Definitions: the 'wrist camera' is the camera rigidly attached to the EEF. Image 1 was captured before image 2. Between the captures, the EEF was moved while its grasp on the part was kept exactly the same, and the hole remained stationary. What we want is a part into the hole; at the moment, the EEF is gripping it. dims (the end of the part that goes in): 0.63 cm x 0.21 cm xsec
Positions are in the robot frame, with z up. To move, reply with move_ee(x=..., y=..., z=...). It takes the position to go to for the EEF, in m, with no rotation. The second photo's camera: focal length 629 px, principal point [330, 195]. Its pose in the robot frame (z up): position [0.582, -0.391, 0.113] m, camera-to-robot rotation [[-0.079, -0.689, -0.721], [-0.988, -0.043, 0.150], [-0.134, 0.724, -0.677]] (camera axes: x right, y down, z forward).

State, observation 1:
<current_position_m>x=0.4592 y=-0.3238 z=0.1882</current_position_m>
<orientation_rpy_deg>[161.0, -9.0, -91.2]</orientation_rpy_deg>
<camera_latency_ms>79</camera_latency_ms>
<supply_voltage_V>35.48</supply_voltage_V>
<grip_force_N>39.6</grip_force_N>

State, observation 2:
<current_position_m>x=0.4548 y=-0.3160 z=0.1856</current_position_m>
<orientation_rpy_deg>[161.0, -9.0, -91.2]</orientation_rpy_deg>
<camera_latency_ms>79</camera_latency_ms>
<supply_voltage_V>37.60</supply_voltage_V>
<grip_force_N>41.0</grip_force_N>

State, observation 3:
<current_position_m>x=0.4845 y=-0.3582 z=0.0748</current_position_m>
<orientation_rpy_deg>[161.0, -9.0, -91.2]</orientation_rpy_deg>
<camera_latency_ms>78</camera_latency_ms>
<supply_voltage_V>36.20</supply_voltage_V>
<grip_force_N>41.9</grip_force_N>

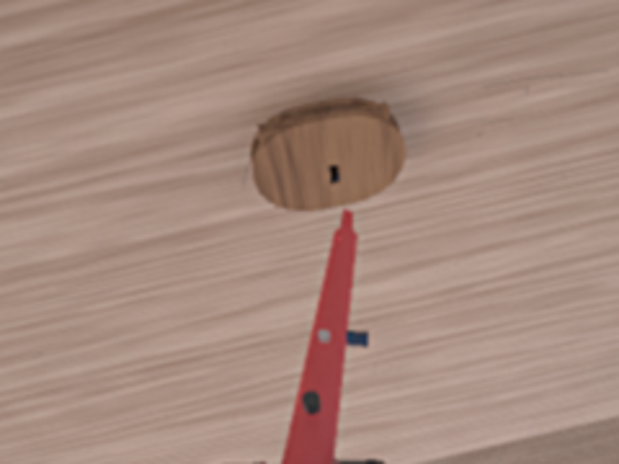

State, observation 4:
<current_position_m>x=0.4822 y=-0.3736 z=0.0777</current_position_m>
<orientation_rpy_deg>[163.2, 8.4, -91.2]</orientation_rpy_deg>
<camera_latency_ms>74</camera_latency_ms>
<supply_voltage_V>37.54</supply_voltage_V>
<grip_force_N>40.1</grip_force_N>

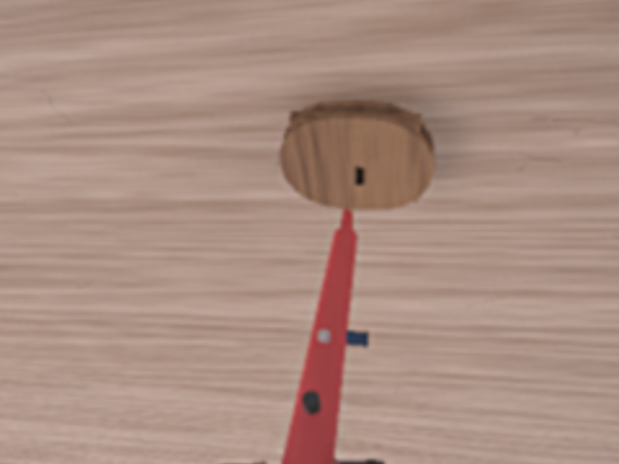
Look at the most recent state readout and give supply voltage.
37.54 V
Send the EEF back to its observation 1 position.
move_ee(x=0.4592, y=-0.3238, z=0.1882)
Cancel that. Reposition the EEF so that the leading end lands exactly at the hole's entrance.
move_ee(x=0.4755, y=-0.3736, z=0.0582)
